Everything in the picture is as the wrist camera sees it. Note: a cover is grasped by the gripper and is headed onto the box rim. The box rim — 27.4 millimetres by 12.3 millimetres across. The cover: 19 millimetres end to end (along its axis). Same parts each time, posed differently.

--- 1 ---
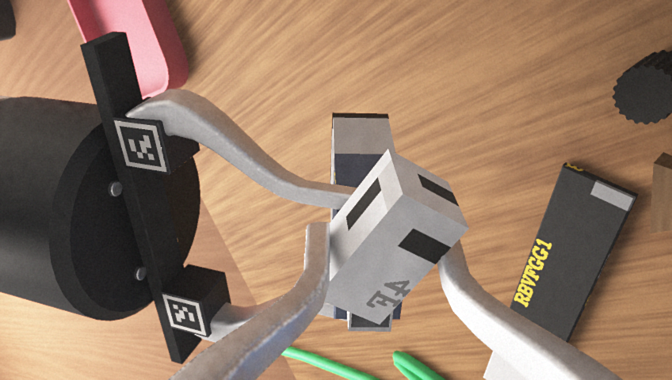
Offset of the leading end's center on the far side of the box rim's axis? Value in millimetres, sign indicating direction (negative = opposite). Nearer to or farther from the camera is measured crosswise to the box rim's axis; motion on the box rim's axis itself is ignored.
-28

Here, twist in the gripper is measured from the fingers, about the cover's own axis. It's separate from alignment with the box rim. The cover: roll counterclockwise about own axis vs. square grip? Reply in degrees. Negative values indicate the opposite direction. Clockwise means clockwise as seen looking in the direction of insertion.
-32

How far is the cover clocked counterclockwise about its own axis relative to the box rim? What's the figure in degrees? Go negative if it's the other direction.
-32

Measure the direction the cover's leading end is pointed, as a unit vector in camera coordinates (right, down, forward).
[-0.09, -0.55, 0.83]

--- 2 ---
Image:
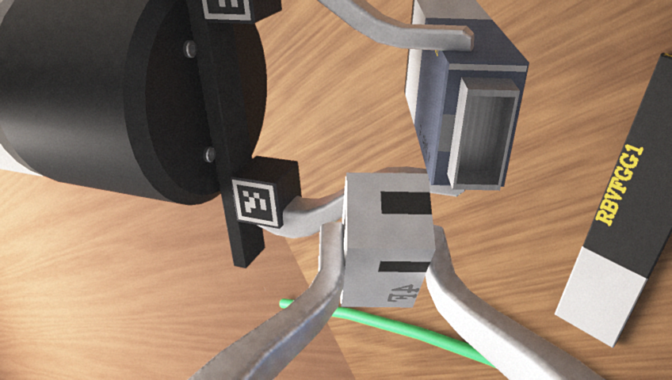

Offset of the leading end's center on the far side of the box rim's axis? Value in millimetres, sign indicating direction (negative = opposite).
5

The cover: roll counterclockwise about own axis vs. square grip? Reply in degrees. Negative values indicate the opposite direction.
0

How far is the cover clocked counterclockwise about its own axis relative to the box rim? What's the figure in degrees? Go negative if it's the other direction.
0

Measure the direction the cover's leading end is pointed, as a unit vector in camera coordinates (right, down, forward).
[0.00, -0.85, 0.53]

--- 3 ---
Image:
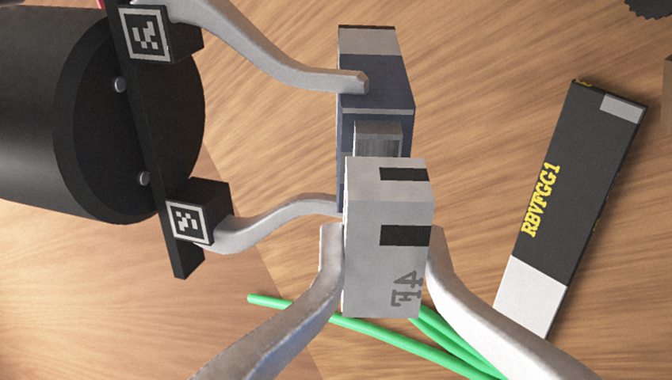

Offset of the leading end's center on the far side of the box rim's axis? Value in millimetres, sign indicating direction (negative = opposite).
0

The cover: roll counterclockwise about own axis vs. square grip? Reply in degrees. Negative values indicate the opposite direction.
0

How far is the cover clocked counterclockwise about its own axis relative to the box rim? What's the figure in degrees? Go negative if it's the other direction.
0

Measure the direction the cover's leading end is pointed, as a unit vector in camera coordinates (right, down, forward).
[0.00, -0.54, 0.84]

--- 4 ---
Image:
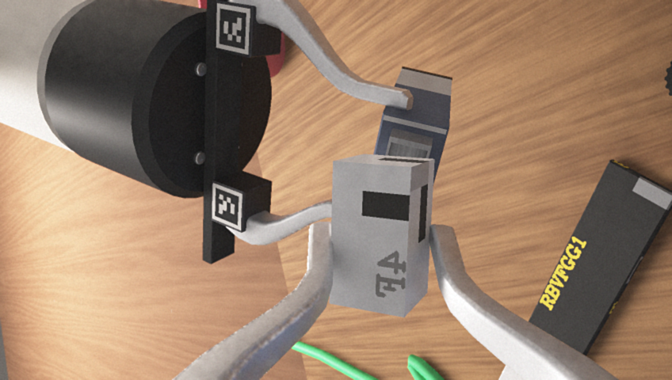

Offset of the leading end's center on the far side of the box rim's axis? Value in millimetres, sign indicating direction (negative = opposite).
-2

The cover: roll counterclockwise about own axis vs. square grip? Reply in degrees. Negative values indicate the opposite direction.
0

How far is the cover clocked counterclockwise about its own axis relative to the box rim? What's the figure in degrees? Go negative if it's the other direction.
13

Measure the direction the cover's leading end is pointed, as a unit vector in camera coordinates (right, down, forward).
[0.42, -0.14, 0.90]

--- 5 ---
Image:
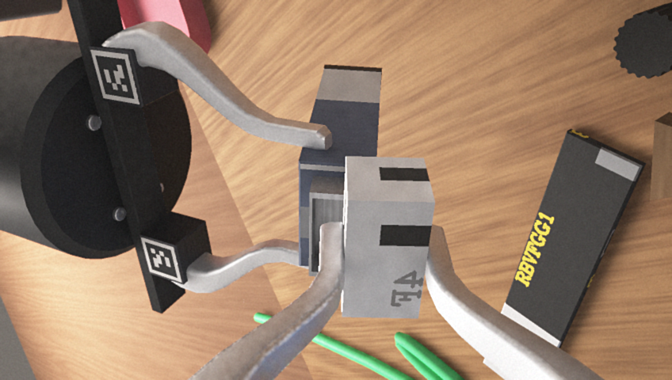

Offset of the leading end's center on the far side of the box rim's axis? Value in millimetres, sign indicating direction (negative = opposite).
-11

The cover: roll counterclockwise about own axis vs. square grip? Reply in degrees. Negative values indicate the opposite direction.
0

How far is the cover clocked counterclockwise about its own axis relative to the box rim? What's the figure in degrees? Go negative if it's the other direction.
0

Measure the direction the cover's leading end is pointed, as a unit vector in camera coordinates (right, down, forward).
[0.00, -0.54, 0.84]

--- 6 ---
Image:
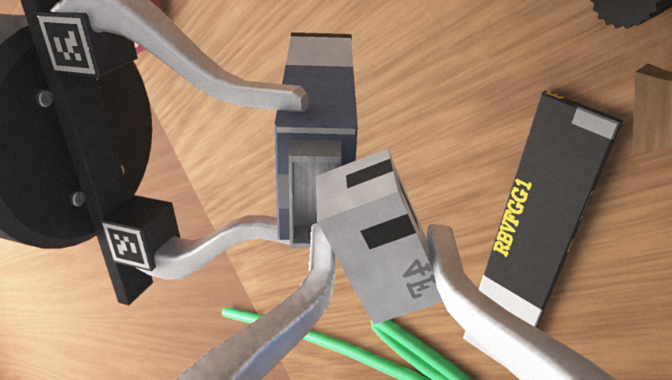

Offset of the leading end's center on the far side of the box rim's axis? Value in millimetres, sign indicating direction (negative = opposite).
3

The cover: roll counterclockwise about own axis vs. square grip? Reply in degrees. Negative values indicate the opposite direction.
25

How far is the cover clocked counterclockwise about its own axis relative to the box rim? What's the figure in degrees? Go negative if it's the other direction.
25

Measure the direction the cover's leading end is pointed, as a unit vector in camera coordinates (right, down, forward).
[-0.04, -0.54, 0.84]

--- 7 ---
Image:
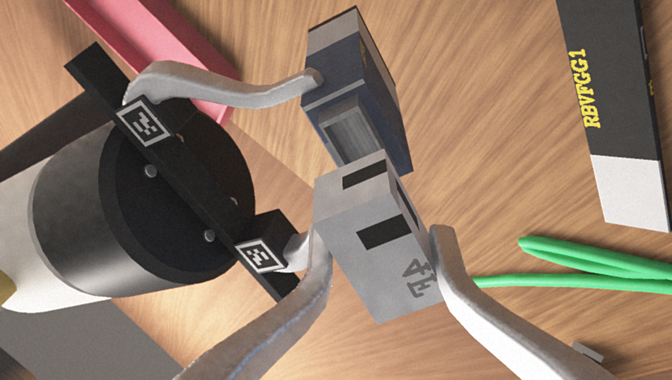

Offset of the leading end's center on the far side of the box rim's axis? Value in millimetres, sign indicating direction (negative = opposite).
2

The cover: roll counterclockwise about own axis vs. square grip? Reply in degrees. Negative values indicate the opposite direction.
29

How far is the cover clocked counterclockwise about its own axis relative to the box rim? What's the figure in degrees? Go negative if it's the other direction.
-1

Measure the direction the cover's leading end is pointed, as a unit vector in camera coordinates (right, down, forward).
[0.00, -0.54, 0.84]

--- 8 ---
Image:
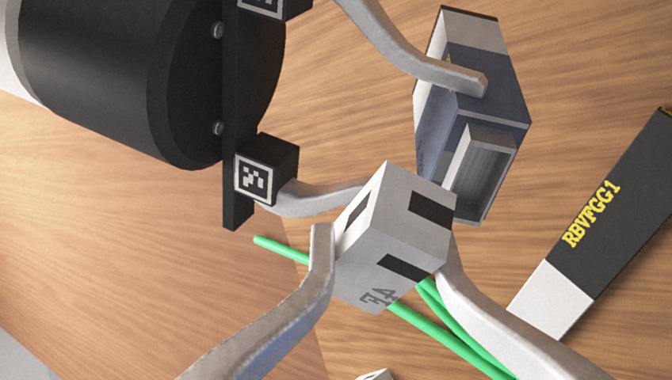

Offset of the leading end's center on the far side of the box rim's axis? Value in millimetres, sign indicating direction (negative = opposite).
-7

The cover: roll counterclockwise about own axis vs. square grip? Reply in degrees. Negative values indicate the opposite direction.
-21

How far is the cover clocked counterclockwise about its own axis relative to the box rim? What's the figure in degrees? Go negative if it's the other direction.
-14

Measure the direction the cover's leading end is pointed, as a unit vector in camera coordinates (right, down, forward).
[0.25, -0.76, 0.60]
